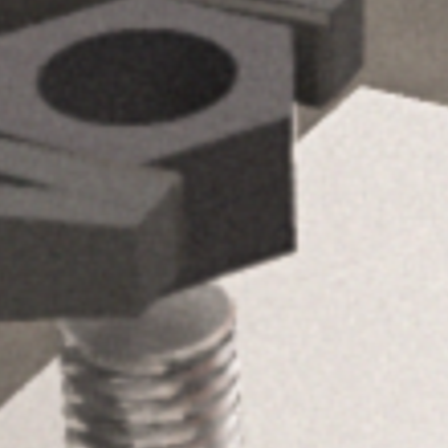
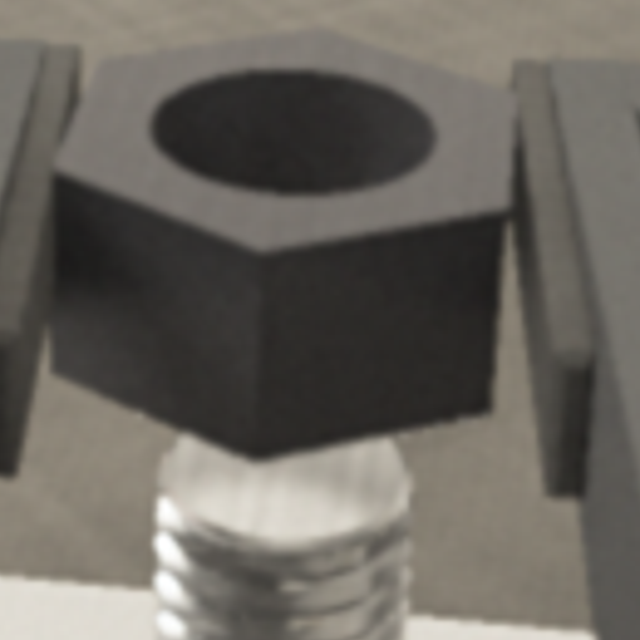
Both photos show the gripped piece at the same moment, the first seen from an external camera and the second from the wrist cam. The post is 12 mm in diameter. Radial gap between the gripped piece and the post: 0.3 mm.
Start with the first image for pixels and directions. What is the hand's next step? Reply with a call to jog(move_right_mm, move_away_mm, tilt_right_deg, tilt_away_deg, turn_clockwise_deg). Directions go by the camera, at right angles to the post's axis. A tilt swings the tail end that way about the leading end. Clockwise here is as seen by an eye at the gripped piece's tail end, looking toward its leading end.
jog(-0.2, -0.2, 0, 0, 0)
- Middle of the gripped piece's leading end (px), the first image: (144, 215)
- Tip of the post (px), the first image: (145, 309)
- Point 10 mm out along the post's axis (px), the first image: (138, 176)
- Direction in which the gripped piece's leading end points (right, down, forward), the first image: [0.13, 0.83, 0.55]
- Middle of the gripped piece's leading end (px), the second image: (284, 334)
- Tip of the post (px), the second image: (286, 469)
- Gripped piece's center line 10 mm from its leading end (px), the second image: (293, 133)
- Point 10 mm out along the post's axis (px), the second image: (293, 275)
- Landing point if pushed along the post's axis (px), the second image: (279, 467)
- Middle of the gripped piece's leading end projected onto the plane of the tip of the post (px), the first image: (149, 307)
